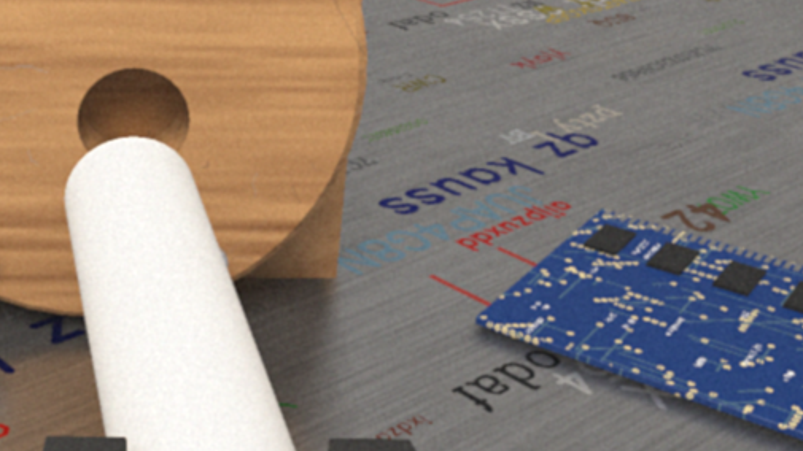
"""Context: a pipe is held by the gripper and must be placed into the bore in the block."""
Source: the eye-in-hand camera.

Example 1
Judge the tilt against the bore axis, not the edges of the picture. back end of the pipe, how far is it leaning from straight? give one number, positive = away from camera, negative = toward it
+3°
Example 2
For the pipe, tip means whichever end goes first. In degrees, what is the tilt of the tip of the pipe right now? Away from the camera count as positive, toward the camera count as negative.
-3°
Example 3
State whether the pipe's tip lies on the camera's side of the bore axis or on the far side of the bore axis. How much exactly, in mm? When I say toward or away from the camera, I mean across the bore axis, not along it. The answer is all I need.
Camera's side, 4 mm
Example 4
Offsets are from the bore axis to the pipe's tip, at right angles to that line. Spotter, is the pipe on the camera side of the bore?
Yes
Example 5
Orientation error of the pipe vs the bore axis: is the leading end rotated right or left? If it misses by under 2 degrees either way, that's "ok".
Left
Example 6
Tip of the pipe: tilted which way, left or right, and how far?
5° to the left
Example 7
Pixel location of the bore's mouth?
[133, 121]
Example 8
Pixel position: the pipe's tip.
[129, 196]
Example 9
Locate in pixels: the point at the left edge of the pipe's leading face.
[65, 205]
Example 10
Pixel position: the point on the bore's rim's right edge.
[189, 115]
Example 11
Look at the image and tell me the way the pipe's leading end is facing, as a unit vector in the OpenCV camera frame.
[-0.09, -0.43, 0.90]
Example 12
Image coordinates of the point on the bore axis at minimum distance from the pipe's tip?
[143, 216]
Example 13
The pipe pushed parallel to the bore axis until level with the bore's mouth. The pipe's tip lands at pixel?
[122, 103]
